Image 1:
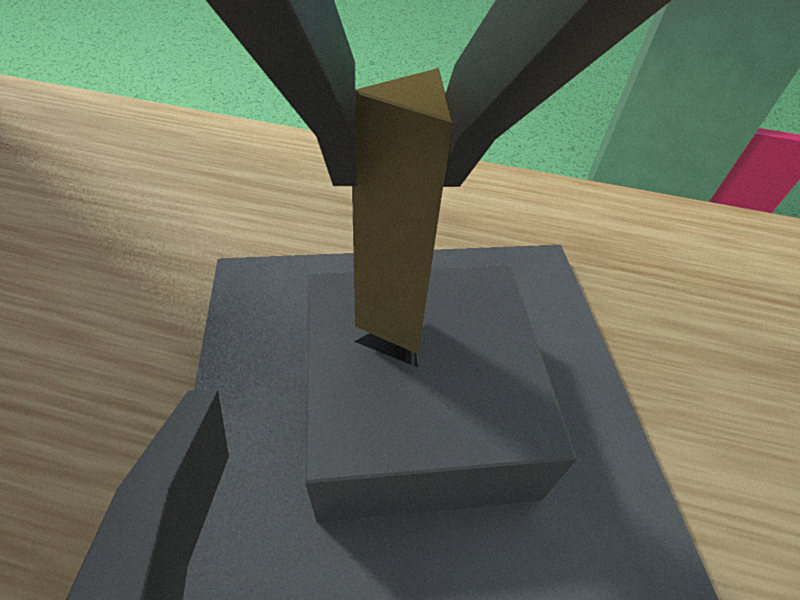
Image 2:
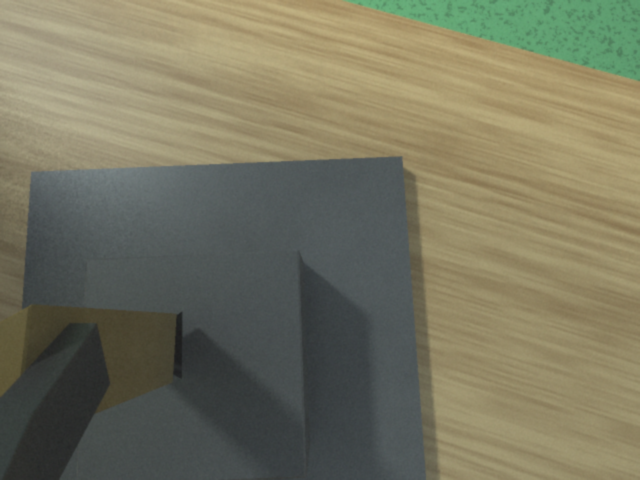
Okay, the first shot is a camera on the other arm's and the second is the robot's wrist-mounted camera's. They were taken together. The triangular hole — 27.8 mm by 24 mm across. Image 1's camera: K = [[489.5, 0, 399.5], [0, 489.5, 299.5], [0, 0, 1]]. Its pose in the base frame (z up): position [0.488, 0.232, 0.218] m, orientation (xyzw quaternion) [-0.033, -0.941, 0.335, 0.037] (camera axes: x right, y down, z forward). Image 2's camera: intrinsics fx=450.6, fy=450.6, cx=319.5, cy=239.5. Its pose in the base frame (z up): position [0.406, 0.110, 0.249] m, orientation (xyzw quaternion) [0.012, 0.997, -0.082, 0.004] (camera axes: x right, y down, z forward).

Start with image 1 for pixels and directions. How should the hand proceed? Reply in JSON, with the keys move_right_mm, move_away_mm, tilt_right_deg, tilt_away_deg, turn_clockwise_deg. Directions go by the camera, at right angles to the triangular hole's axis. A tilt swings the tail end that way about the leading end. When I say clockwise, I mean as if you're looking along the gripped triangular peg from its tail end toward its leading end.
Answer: {"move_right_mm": -0.2, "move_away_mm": 0.1, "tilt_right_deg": 0, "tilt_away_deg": -1, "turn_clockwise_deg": -2}
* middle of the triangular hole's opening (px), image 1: (393, 339)
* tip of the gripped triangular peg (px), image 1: (395, 326)
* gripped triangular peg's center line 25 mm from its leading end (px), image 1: (398, 282)
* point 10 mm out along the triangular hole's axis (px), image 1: (394, 324)
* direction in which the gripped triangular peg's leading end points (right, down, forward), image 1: [-0.06, 0.65, 0.76]
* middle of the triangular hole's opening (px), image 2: (162, 345)
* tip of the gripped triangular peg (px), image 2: (155, 347)
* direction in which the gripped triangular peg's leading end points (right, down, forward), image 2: [0.00, 0.18, 0.98]
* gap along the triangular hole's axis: 8.7 mm
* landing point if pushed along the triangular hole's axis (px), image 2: (163, 345)
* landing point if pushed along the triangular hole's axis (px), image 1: (394, 339)
